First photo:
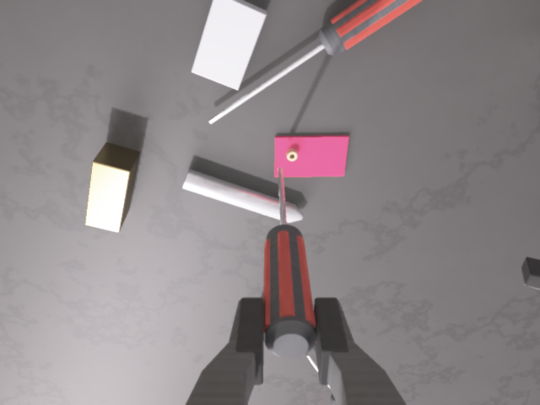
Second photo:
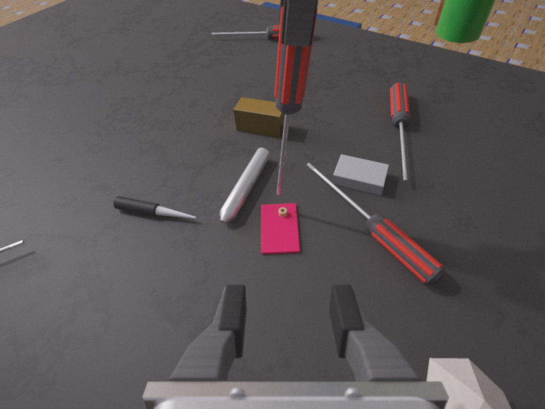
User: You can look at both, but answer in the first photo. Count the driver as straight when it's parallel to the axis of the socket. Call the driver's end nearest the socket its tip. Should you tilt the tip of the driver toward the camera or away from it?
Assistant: toward

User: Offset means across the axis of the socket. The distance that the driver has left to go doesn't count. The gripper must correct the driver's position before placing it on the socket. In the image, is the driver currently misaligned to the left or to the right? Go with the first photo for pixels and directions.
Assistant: To the left

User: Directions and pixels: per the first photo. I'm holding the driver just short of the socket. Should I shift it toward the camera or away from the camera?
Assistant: I should shift it toward the camera.

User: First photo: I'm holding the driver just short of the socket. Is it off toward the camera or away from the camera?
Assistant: It's off away from the camera.
